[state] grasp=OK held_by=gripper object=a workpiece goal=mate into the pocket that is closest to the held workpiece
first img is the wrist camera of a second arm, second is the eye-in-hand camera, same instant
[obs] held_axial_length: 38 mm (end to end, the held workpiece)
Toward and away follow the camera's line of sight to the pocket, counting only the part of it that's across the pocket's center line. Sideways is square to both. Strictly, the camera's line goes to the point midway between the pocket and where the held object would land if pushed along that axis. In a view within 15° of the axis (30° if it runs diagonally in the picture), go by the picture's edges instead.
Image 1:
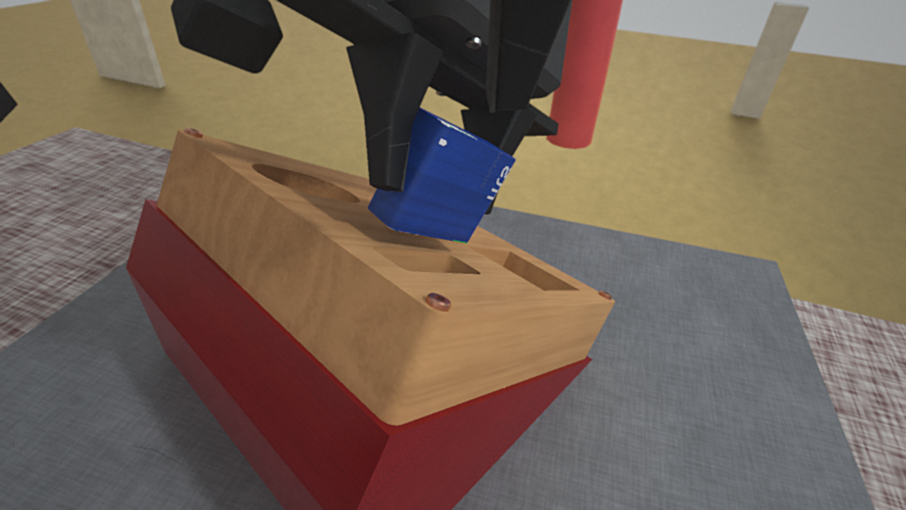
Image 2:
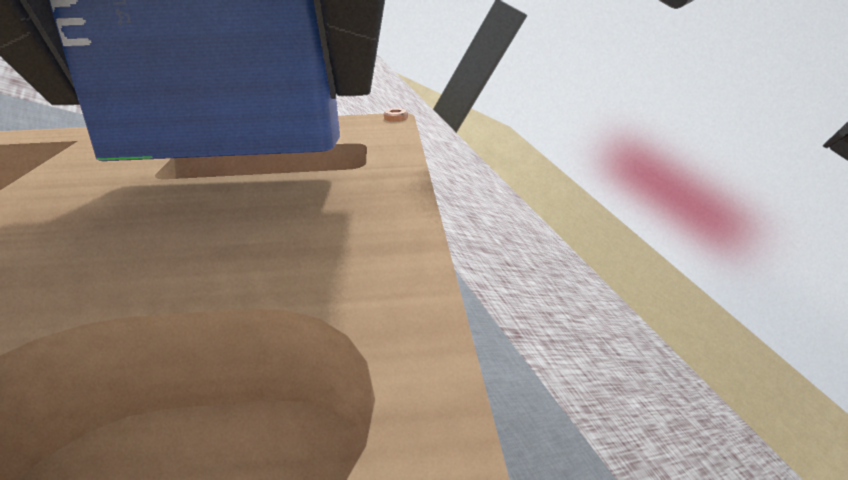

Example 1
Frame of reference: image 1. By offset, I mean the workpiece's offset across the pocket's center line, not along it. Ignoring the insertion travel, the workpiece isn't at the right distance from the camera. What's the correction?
Bring it closer to the camera.
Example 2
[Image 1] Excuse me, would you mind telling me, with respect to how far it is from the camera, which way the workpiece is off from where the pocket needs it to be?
Too far from the camera
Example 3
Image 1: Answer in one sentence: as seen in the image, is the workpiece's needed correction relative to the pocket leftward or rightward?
Its needed correction is rightward.
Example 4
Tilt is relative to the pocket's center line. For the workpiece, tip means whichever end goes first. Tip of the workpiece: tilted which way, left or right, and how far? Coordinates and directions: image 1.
6° to the left
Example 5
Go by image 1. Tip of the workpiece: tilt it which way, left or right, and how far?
6° to the right
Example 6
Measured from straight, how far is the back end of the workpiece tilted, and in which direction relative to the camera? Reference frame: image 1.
4°, toward the camera
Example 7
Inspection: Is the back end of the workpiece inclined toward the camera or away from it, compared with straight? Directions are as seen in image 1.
The back end is inclined 4° toward the camera.
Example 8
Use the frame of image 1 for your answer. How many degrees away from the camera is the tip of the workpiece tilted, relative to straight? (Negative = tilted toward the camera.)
4°
